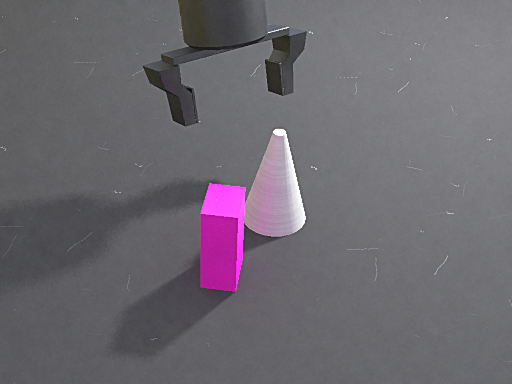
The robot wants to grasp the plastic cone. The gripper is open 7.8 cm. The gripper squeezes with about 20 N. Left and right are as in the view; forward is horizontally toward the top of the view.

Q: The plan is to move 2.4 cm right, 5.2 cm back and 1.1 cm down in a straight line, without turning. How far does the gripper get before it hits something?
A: All the way
